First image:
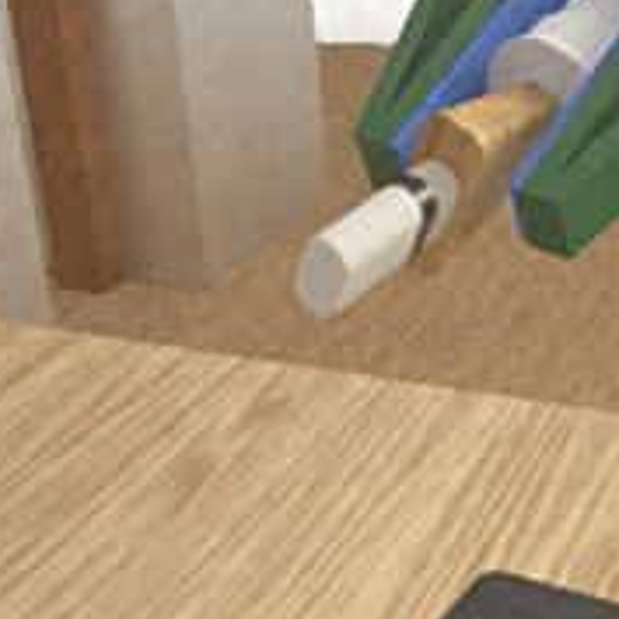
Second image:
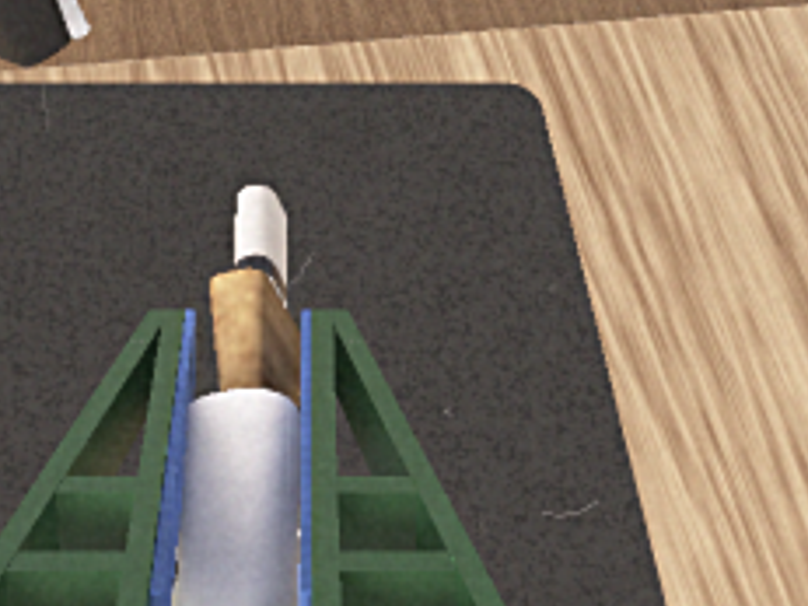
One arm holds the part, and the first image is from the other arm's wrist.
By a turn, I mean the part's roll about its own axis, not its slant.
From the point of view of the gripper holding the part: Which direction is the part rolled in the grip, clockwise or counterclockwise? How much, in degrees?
Counterclockwise, 18.6°
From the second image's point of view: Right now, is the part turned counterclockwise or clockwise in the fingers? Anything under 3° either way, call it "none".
Counterclockwise
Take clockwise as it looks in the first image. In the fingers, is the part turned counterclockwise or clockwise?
Clockwise
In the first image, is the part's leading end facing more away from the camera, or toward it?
Toward
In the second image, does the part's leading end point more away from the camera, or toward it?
Away
